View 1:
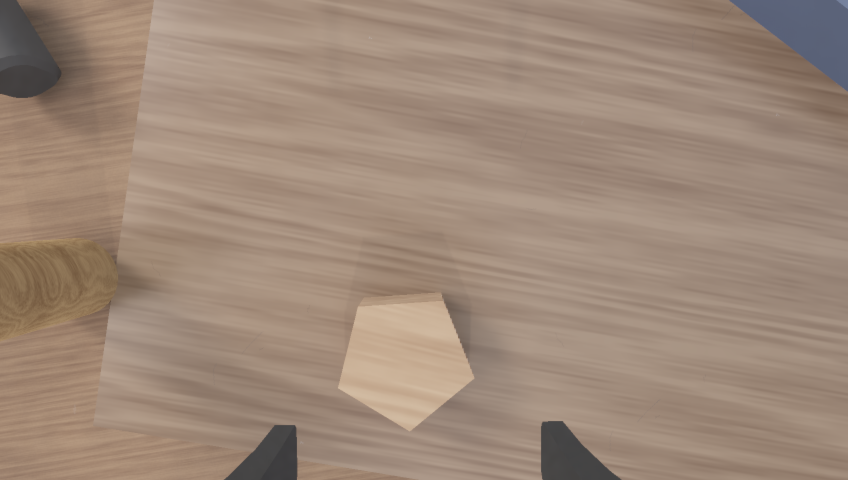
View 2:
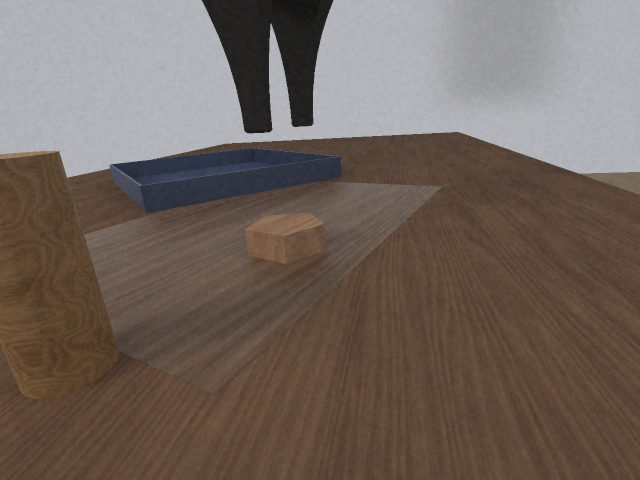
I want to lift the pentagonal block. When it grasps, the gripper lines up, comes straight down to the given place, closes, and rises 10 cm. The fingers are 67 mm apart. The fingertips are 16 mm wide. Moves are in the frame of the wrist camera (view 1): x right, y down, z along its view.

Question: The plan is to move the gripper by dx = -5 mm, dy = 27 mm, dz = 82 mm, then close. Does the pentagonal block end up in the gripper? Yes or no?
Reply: No

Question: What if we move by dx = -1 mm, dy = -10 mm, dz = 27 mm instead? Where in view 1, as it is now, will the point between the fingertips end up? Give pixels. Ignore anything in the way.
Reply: (416, 382)

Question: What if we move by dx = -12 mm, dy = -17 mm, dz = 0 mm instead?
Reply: (374, 387)

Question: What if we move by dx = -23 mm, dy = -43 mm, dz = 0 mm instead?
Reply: (337, 291)

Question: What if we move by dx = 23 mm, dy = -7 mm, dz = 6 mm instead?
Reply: (498, 414)

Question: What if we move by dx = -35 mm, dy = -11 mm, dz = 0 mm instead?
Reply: (290, 408)

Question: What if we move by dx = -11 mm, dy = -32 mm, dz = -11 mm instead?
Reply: (373, 343)

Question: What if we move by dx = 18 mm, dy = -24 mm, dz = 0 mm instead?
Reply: (485, 362)
